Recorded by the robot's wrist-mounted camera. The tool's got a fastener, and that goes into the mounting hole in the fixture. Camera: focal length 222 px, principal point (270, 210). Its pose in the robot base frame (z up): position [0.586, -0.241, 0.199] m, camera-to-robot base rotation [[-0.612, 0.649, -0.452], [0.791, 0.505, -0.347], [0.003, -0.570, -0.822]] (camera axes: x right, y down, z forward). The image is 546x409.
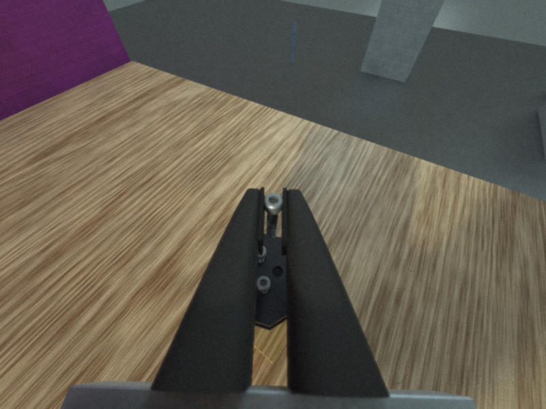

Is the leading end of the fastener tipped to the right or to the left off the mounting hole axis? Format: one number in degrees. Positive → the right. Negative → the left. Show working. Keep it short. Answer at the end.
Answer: Leading end at (271, 234)
30 mm back along its center line: (273, 199)
If it were straight, that would be at (271, 198)
The difference has a component of 2.0 px to the right
At about 2.53 px/mm, that's 2.0 / 2.53 = 0.8 mm
Its rear end leans asin(0.8 / 30) = 2° that way, so its leading end points to the left
Final answer: -2
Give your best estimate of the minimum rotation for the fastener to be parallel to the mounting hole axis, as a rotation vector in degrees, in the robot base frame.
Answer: [2, 0, 0]
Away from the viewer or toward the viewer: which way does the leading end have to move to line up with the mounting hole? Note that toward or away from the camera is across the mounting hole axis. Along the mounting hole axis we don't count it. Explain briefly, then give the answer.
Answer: Leading end at (271, 234), mounting hole at (277, 271)
Gap along the axis ≈ 36.8 mm
Pushed straight in, it lands at (270, 262)
Its miss has a component of 8.7 px away from the viewer
Scale that way ≈ 1.52 px/mm
Offset = 8.7 / 1.52 = 5.7 mm
Final answer: Toward
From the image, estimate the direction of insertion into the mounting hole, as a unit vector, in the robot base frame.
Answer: [0.00, 0.00, -1.00]
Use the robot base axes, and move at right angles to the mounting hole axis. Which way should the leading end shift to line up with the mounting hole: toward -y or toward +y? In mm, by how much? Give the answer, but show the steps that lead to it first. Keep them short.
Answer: Move to the right ≈ 4.4 mm, along [-0.57, 0.82, 0.00]
Move away from the viewer ≈ -5.8 mm, along [-0.82, -0.57, 0.00]
y: 4.4 × 0.82 + -5.8 × -0.57 = 6.9 mm
Final answer: +y, 6.9 mm
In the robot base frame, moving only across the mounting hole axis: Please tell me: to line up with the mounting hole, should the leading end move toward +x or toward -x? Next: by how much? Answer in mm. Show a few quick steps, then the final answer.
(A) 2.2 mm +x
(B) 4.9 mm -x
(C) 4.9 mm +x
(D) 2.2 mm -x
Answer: Move to the right ≈ 4.4 mm, along [-0.57, 0.82, 0.00]
Move away from the viewer ≈ -5.8 mm, along [-0.82, -0.57, 0.00]
x: 4.4 × -0.57 + -5.8 × -0.82 = 2.2 mm
Final answer: A
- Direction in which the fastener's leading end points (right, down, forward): [-0.03, 0.55, 0.83]
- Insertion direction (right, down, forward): [0.00, 0.57, 0.82]
